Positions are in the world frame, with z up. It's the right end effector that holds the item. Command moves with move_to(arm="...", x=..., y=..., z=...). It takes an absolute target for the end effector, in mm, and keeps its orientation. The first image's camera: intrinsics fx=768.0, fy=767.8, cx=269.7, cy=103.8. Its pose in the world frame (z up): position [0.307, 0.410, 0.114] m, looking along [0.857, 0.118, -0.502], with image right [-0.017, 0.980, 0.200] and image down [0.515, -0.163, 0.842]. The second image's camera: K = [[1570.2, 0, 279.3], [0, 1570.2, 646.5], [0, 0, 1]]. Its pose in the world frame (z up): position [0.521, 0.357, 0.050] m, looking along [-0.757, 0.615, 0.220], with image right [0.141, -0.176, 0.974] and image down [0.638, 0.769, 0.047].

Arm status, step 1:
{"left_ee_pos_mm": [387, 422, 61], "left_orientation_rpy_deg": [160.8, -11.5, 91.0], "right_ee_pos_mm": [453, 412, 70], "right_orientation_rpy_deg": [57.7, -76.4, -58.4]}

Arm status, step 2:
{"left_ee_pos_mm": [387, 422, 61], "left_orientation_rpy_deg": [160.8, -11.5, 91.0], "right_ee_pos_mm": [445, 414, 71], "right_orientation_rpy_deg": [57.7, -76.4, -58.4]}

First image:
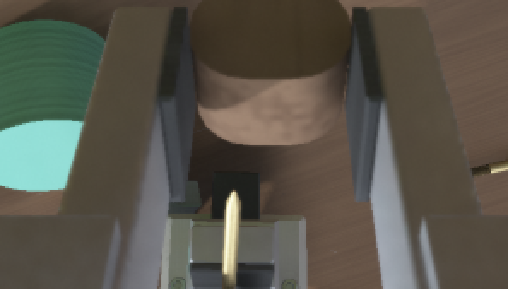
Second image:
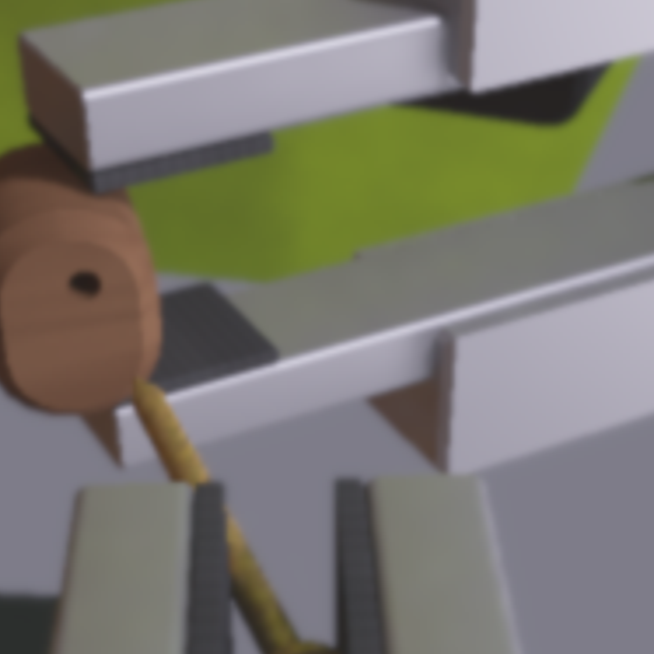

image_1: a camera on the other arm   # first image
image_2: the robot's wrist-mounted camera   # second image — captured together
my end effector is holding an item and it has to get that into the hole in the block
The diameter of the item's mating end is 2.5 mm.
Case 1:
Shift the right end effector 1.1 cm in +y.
move_to(arm="right", x=445, y=425, z=71)
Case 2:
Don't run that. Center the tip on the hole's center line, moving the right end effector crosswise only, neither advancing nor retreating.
move_to(arm="right", x=445, y=416, z=70)
